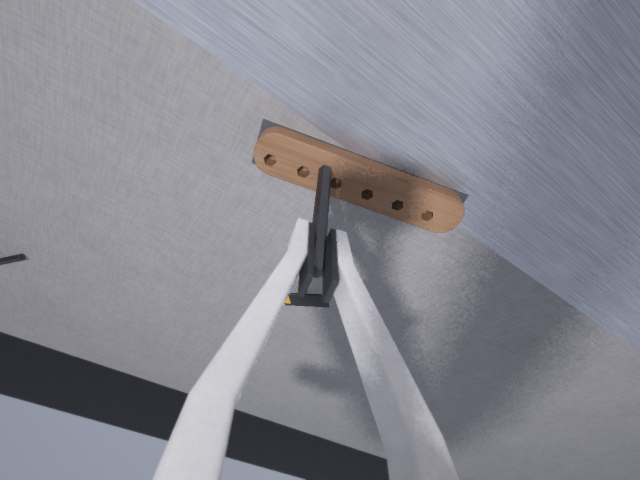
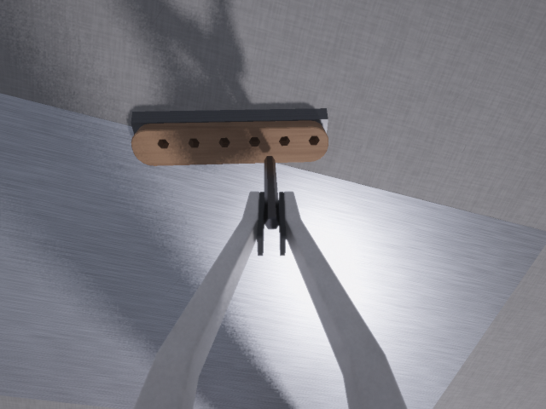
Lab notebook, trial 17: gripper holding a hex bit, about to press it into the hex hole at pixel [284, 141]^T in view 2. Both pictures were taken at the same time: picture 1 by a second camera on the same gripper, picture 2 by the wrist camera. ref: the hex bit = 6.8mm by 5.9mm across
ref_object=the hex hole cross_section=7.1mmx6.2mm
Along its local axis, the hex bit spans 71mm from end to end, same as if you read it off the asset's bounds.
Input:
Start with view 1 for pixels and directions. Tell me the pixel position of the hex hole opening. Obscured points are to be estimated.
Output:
x=303, y=171
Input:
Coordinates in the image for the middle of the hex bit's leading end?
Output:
x=325, y=170
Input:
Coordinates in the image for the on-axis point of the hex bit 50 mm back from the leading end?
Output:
x=319, y=234
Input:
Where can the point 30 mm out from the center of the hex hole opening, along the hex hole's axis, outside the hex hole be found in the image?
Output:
x=296, y=199
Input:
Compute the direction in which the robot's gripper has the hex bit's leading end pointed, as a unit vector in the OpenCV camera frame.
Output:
[0.06, -0.66, 0.75]
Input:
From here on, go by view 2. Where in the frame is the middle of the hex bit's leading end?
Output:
x=269, y=160
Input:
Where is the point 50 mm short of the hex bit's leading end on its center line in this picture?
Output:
x=271, y=199
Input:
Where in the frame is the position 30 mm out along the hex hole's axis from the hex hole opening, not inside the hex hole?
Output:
x=289, y=164
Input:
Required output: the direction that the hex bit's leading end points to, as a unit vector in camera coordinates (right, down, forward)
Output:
[-0.03, -0.49, 0.87]
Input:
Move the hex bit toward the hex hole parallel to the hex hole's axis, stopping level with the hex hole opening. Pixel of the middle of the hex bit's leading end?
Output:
x=268, y=154
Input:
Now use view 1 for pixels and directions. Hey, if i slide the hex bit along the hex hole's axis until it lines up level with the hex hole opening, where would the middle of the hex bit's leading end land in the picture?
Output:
x=325, y=163
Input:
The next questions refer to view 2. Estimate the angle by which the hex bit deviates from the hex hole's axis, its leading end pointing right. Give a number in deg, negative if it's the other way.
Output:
1
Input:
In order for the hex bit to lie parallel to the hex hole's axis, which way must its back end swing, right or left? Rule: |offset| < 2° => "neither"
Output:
neither
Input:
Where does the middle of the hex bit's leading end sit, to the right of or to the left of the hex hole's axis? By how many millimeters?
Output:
left, 10.9 mm
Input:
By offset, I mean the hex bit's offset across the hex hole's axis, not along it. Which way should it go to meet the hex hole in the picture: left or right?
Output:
Right
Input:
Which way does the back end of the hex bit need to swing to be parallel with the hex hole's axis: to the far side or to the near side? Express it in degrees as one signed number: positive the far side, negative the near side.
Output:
6
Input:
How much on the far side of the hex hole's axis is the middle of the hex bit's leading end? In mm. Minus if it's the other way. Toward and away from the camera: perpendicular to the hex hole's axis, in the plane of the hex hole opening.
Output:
7.1
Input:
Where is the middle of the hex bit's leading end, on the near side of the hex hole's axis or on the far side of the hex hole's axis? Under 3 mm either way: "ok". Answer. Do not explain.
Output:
far side
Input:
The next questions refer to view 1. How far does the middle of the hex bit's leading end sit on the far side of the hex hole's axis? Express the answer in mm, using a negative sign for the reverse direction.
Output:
-7.0
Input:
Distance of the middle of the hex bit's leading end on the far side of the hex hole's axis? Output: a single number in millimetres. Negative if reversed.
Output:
-7.0
